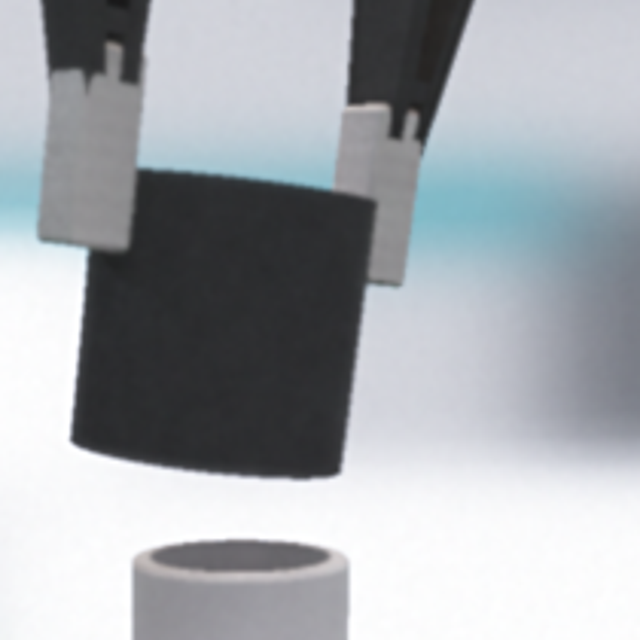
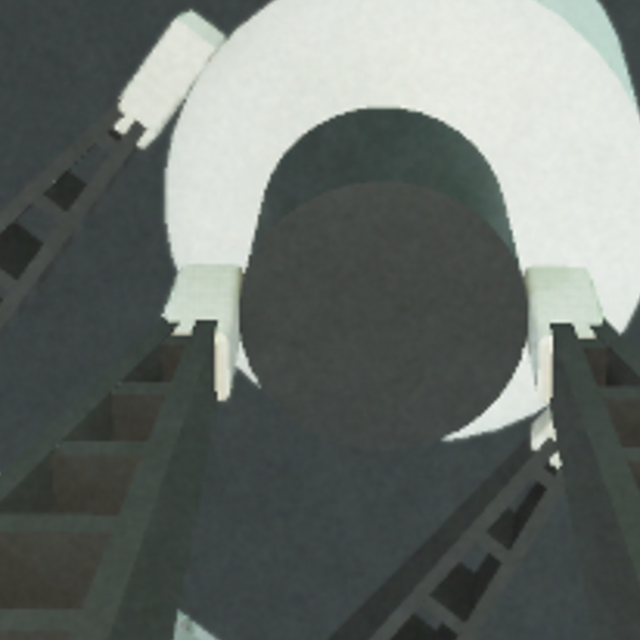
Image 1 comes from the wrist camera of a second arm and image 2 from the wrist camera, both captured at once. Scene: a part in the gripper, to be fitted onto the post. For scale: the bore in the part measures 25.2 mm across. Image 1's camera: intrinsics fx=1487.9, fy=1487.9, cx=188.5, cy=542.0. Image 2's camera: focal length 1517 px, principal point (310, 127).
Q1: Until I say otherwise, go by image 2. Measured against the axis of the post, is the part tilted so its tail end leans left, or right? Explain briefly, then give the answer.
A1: Leading end at (382, 224)
20 mm back along its center line: (382, 287)
If it were straight, that would be at (363, 276)
The difference has a component of 22.4 px right
At about 9.31 px/mm, that's 22.4 / 9.31 = 2.4 mm
Its tail end leans asin(2.4 / 20) = 7° that way, so its leading end points left
So: Right
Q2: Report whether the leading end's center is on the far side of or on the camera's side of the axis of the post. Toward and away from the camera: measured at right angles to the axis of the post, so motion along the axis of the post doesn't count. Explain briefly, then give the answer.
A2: Image 2: leading end at (382, 224), post at (392, 249)
Image 1: leading end at (204, 457), post at (240, 555)
Let g be the gap along the axis, d the offset away from image 2's camera, and s the offset to the right in image 2
s ≈ -2.1 mm
In image 2 it looks -2.4 mm out along the axis: 0.31 g + 0.95 d + 0.02 s = -2.4
In image 1 it looks 10.5 mm out along the axis: 0.98 g - 0.18 d + 0.06 s = 10.5
Solving: g = 9.8 mm, d = -5.7 mm
So: Camera's side
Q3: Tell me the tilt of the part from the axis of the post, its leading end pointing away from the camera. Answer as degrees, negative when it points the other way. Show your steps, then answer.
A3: Leading end at (382, 224)
20 mm back along its center line: (382, 287)
If it were straight, that would be at (363, 276)
The difference has a component of 4.6 px away from the camera
At about 8.8 px/mm, that's 4.6 / 8.8 = 0.5 mm
Its tail end leans asin(0.5 / 20) = 1° that way, so its leading end points towards the camera
So: -1
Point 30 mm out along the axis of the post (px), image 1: (239, 266)
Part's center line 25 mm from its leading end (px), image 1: (232, 221)
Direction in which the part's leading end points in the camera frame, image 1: [-0.11, 0.98, 0.17]
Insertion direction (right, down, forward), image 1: [0.01, 0.98, 0.18]
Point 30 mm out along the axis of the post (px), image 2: (364, 329)
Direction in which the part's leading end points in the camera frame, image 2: [0.05, -0.28, 0.96]
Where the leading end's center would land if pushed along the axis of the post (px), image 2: (391, 203)
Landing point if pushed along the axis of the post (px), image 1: (205, 547)
